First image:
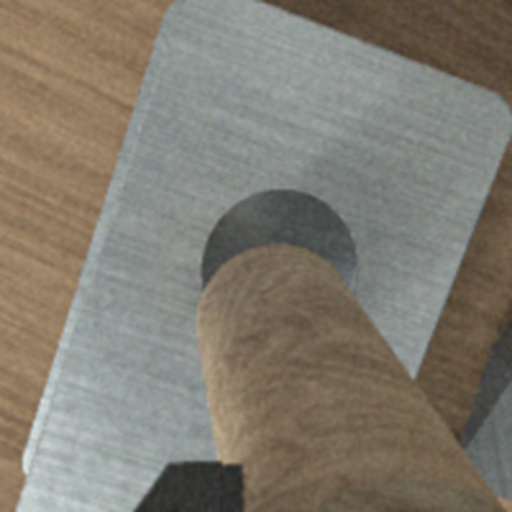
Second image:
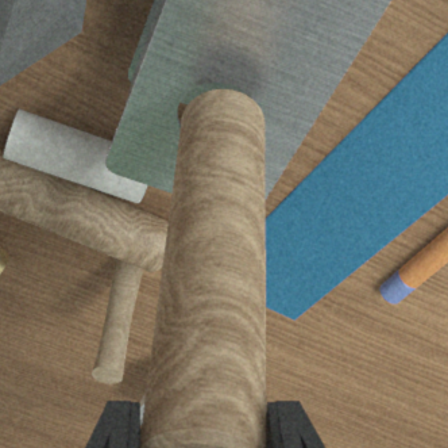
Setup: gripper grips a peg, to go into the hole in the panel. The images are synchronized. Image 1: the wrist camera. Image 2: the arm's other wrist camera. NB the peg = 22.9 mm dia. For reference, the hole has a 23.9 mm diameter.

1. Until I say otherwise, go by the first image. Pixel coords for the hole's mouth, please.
x=280, y=270
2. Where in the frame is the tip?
x=274, y=321
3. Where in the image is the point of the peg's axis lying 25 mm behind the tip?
x=292, y=364
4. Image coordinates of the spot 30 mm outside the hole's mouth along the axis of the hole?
x=307, y=303
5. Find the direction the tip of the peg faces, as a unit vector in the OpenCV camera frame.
[-0.08, -0.36, 0.93]
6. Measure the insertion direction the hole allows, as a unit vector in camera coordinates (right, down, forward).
[-0.10, -0.32, 0.94]
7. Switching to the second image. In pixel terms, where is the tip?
x=223, y=121
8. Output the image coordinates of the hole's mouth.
x=217, y=117
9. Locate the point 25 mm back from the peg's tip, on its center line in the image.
x=219, y=179
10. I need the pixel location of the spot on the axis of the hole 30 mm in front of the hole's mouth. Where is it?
x=210, y=187
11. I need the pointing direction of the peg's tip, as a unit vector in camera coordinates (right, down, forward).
[0.08, -0.71, 0.70]
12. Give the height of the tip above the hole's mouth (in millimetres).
10
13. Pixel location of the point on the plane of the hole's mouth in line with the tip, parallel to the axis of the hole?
x=225, y=100
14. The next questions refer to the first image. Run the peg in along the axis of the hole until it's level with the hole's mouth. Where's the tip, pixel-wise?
x=267, y=310
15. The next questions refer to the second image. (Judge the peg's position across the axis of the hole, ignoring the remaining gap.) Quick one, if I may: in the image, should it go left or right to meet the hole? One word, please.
left
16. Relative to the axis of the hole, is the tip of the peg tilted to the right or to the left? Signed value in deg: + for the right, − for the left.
-1
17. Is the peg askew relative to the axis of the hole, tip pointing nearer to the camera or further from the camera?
Further
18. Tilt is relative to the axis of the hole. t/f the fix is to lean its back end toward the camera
false
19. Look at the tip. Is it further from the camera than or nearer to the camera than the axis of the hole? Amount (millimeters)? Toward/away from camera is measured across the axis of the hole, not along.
6 mm nearer
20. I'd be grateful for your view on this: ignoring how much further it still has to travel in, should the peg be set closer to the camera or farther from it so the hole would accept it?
farther
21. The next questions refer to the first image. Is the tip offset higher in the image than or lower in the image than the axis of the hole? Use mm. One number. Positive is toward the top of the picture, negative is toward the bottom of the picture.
-6
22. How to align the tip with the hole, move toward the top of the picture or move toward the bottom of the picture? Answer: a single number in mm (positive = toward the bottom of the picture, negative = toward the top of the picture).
-6
